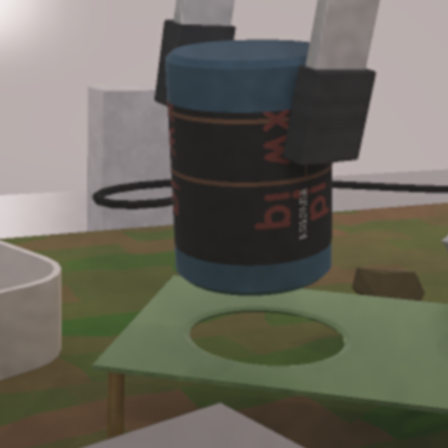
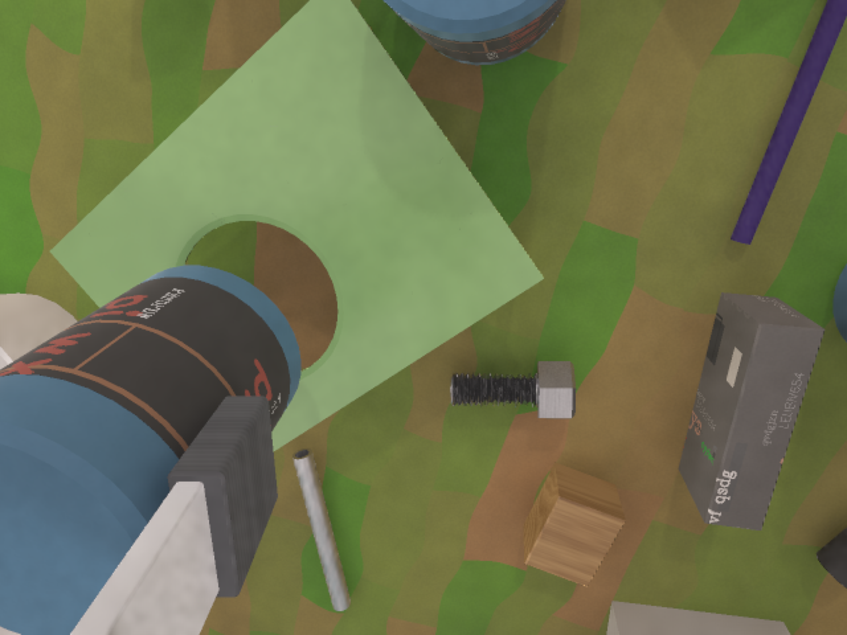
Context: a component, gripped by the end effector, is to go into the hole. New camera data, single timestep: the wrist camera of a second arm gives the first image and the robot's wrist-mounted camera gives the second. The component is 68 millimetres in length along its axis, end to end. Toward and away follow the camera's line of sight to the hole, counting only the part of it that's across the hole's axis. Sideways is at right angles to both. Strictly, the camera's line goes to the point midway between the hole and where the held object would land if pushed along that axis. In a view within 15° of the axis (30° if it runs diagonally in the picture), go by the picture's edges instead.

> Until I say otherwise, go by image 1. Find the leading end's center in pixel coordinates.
(253, 268)
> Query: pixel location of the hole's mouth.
(267, 333)
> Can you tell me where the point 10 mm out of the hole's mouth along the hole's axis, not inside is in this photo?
(269, 304)
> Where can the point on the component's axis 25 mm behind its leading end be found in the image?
(252, 191)
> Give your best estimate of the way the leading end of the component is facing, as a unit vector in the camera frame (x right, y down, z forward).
[0.03, 0.94, 0.34]
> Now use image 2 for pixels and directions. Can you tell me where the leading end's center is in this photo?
(215, 348)
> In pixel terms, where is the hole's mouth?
(256, 304)
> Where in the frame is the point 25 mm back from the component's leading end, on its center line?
(163, 400)
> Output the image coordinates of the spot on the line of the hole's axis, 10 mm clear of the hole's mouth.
(241, 315)
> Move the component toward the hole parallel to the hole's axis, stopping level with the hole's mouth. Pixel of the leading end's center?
(251, 321)
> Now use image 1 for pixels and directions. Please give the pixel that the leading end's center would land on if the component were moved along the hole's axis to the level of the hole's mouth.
(250, 335)
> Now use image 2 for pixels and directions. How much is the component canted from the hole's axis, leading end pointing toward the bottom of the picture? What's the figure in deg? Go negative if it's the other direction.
-5
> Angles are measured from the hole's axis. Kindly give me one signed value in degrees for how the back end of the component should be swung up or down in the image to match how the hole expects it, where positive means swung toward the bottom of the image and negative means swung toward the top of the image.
-5°
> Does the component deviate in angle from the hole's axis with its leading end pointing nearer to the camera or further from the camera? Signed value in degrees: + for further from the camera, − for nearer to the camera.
-3
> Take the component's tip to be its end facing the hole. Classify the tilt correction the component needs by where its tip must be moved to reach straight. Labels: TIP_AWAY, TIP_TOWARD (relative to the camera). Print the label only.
TIP_AWAY
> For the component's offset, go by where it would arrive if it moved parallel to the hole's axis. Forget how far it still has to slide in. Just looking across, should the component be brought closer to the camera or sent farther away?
closer
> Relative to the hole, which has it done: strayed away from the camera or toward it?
away
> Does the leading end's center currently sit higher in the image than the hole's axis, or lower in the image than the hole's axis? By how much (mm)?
3.1 mm lower
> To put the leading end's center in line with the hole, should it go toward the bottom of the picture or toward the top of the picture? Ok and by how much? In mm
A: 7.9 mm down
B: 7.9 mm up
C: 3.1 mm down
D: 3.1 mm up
D
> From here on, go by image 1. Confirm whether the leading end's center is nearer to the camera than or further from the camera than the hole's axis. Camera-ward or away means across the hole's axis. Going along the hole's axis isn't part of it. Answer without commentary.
nearer
